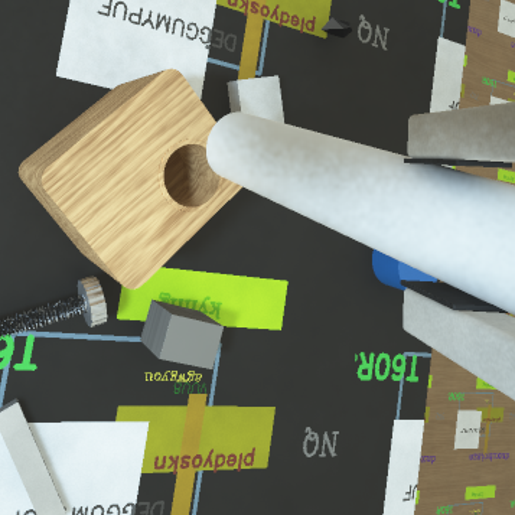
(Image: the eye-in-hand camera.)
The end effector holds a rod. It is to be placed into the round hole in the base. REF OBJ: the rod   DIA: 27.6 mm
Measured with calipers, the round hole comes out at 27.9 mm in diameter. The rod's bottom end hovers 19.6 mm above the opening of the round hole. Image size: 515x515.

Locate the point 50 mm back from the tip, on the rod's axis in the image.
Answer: (324, 178)
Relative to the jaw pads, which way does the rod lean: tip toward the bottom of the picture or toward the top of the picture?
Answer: Up
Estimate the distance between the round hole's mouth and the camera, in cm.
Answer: 22.8 cm
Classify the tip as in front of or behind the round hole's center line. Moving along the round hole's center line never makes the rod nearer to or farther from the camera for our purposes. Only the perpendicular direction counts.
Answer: Behind
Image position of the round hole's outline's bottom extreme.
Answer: (190, 207)
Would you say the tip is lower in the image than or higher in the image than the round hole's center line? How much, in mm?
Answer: Higher, 14.4 mm
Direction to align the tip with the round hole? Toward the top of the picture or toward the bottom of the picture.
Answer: Down
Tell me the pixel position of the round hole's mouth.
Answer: (192, 175)
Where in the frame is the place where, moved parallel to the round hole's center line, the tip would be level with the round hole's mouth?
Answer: (208, 144)
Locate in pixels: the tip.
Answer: (231, 144)
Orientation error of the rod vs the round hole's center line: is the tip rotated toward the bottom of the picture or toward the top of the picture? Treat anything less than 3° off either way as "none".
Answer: Up
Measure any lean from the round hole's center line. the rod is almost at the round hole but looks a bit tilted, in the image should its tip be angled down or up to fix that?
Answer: its tip should be angled down.
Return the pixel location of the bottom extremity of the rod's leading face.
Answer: (226, 171)
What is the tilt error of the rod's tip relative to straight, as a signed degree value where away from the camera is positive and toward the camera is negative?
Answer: -7°
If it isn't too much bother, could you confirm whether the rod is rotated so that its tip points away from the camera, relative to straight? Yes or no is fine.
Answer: No
